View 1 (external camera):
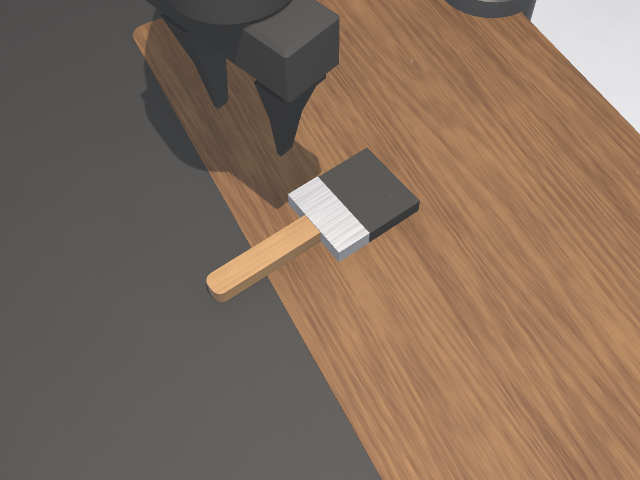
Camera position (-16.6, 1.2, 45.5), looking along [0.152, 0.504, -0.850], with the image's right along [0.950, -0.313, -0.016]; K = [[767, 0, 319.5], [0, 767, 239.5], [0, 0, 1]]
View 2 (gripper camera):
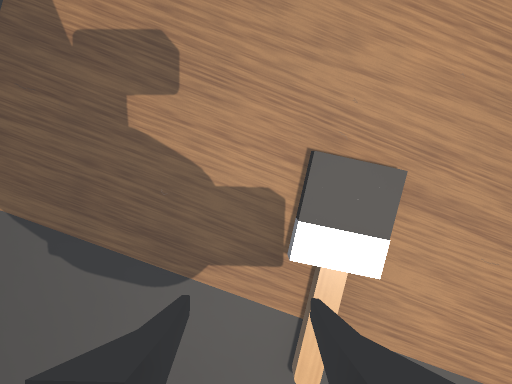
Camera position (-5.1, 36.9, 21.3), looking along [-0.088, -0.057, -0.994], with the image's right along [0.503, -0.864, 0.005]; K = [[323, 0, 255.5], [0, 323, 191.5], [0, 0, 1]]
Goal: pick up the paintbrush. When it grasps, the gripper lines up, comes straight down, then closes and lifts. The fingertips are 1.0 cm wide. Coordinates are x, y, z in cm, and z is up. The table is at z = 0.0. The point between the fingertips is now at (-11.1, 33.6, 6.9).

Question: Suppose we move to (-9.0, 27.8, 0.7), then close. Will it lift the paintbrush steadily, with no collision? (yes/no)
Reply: yes

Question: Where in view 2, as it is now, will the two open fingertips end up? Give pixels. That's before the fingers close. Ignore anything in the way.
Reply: (301, 278) and (386, 280)

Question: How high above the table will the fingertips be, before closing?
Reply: 0.7 cm

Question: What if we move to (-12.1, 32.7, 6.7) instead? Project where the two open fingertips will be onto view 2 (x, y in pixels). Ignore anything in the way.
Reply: (197, 327) and (315, 330)

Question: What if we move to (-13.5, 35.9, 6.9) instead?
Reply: (121, 322) and (242, 325)
